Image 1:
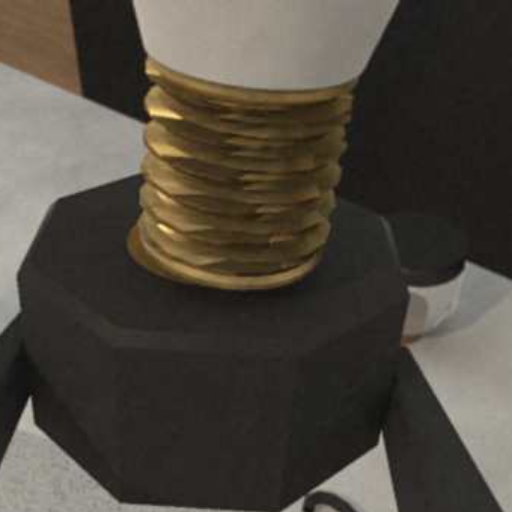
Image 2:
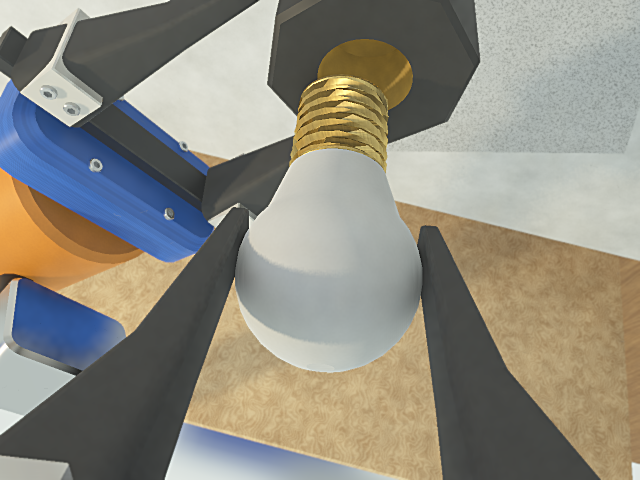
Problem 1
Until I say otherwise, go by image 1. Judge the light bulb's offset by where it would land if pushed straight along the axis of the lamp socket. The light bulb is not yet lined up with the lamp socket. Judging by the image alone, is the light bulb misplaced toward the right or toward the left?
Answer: Toward the right

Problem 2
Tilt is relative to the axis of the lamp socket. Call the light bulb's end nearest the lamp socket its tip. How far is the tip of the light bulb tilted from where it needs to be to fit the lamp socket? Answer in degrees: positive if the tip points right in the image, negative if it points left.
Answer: -3°

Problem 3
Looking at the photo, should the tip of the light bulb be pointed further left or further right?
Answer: It should be pointed further right.

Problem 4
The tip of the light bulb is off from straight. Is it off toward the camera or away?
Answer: away

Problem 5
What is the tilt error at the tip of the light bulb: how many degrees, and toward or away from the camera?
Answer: 2° away from the camera

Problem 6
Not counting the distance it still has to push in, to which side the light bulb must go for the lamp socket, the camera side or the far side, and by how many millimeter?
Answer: To the far side, 8.1 mm.
